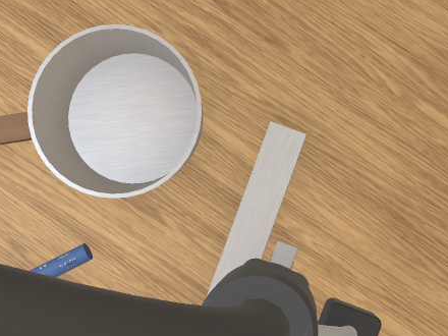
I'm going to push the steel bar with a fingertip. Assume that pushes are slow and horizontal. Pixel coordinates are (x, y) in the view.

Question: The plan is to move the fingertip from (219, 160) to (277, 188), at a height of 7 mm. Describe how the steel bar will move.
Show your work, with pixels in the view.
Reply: In the view, it goes mostly right.
The center of mass is at (255, 219).
The push's line passes above the center of mass.
Pushing right, above the center of mass, turns it clockwise.
Answer: It slides, and turns clockwise by about 20° (seen from above).
